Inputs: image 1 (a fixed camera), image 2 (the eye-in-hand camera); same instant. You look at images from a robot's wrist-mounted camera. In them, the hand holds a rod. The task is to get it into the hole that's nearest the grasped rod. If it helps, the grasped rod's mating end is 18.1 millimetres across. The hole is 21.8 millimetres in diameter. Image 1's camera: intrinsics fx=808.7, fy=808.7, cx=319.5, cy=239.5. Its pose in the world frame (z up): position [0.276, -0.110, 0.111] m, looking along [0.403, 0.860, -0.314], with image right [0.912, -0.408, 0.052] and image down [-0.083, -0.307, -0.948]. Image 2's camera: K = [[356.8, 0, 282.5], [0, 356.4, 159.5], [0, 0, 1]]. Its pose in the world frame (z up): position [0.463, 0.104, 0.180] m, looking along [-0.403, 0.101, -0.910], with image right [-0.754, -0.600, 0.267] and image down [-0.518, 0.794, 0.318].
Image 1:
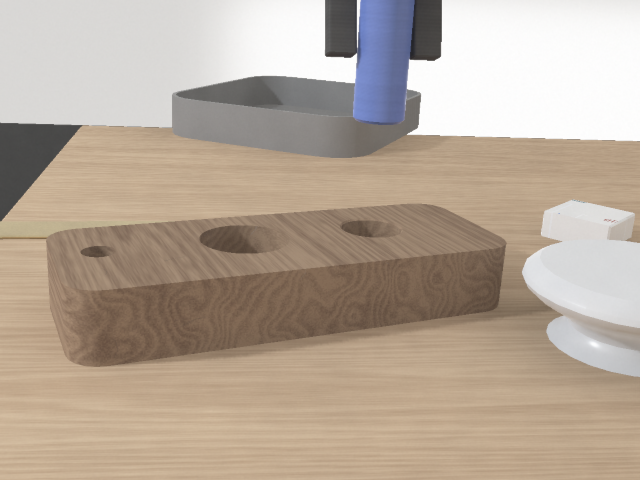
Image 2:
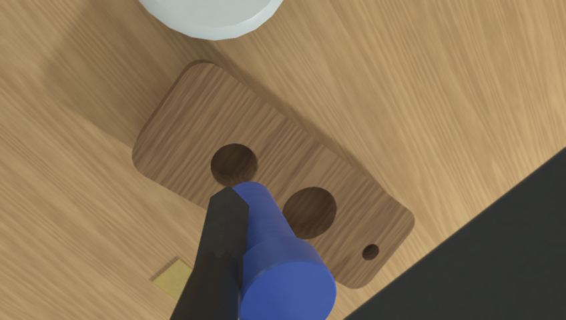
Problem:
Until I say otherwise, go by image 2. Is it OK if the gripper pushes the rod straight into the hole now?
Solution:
Yes. It's lined up and straight, so guide it straight in.
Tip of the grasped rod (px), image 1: (378, 120)
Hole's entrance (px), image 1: (371, 227)
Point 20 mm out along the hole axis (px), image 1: (375, 174)
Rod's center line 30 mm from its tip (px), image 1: (384, 32)
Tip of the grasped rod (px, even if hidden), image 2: (247, 203)
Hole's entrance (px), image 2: (234, 166)
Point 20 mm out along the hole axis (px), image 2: (241, 182)
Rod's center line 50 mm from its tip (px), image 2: (284, 292)
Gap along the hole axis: 38.9 mm
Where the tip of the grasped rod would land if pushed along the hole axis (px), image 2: (232, 167)
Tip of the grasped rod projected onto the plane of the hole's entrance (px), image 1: (370, 226)
